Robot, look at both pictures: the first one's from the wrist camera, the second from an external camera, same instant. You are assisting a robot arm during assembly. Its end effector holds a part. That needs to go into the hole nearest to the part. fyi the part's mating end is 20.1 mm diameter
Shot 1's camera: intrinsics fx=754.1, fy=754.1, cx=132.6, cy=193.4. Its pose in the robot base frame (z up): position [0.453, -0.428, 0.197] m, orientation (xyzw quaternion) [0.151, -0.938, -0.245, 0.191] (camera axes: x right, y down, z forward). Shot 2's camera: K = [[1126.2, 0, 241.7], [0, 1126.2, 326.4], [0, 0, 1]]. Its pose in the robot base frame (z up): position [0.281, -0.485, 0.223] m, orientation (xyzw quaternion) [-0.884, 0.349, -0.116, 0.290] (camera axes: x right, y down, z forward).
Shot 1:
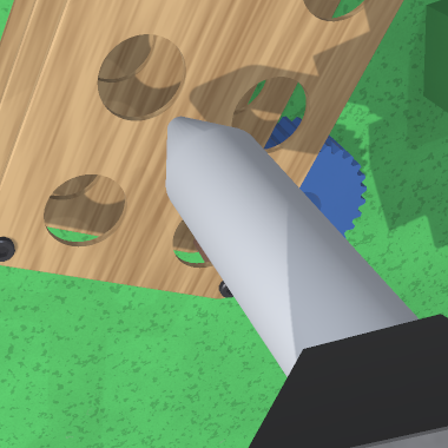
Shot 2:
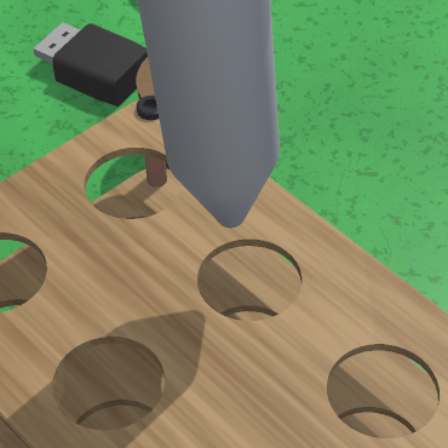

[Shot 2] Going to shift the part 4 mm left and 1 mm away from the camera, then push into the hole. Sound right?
No. That move goes the wrong way. Tilt the part's tail end 4.3° right, pivoting on its tip. Shift the part 4 mm right and 1 mm away from the camera. Then guide it straight in.

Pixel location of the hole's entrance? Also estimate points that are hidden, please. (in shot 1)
[142, 78]

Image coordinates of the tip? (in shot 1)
[178, 126]

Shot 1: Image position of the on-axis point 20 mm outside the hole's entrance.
[170, 116]

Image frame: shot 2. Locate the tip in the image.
[231, 217]

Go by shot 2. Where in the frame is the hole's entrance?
[249, 278]

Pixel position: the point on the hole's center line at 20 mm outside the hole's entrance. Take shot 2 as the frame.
[250, 212]

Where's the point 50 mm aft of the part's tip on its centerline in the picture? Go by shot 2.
[205, 6]

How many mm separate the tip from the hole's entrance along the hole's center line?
19 mm

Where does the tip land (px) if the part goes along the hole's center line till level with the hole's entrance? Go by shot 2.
[231, 281]

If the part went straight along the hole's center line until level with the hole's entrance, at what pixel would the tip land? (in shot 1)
[150, 89]
